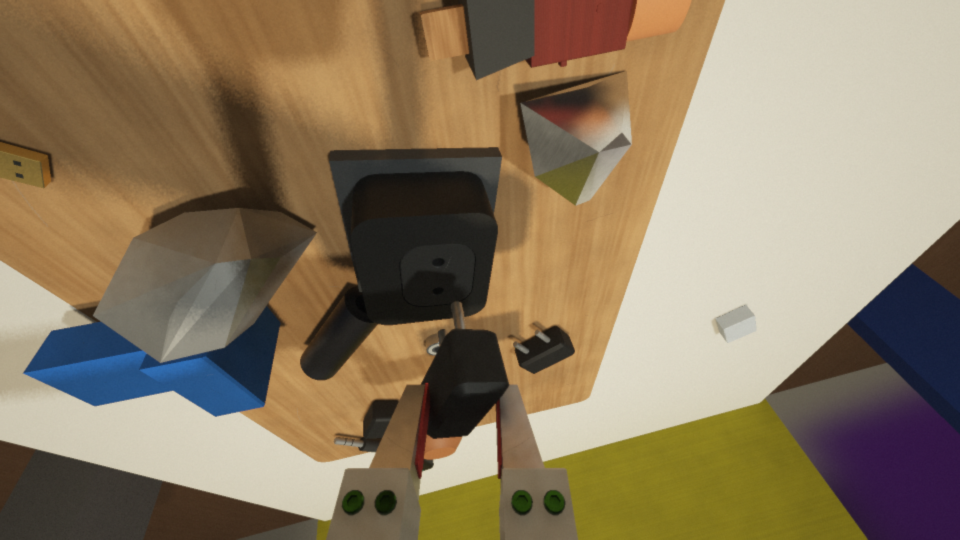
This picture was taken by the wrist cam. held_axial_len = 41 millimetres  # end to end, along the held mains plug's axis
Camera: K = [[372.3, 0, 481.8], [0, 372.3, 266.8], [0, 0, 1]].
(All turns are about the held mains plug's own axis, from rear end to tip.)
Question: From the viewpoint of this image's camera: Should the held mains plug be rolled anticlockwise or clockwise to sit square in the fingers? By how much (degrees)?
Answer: 21° anticlockwise
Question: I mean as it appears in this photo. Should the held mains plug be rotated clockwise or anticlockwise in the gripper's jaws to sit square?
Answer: anticlockwise
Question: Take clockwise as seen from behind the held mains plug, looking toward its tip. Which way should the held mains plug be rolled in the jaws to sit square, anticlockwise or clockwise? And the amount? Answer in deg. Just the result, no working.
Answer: 21° anticlockwise
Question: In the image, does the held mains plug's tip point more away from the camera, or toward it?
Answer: away
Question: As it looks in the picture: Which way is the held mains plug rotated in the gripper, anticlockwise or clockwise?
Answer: clockwise
